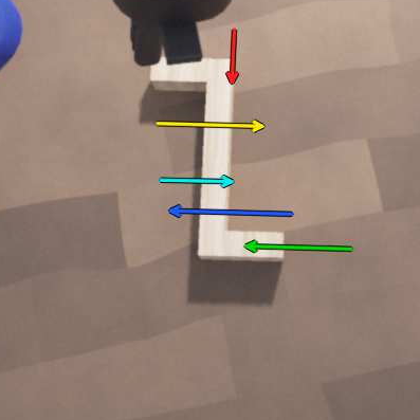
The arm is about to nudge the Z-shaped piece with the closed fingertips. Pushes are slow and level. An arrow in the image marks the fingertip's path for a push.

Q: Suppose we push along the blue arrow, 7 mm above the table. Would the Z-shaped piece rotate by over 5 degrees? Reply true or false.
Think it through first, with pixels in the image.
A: The push goes from (291, 214) to (170, 210).
In the image, it goes mostly left.
The center of mass is at (217, 158).
The push's line passes below the center of mass.
Pushing left, below the center of mass, turns it clockwise.
Answer: true
